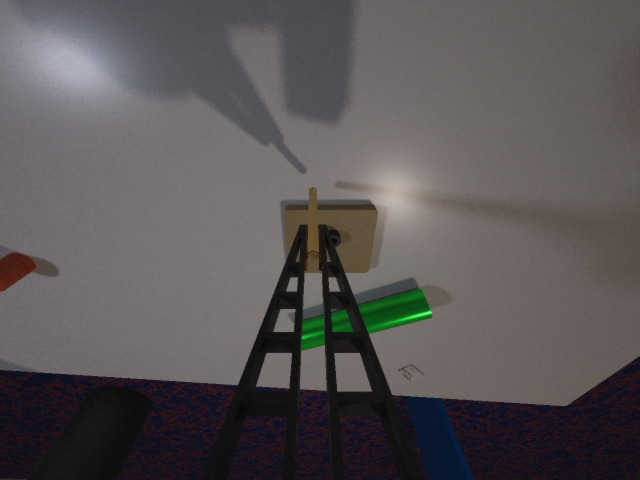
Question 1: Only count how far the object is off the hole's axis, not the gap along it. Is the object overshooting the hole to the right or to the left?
left
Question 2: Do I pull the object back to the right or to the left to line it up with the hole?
right
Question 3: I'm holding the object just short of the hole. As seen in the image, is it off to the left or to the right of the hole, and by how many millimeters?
To the left, 10.2 mm
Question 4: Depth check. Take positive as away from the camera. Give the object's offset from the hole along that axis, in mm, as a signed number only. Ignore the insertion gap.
-37.0
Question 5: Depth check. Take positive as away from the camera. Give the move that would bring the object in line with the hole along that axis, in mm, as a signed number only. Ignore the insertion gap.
+37.0
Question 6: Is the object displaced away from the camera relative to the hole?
No
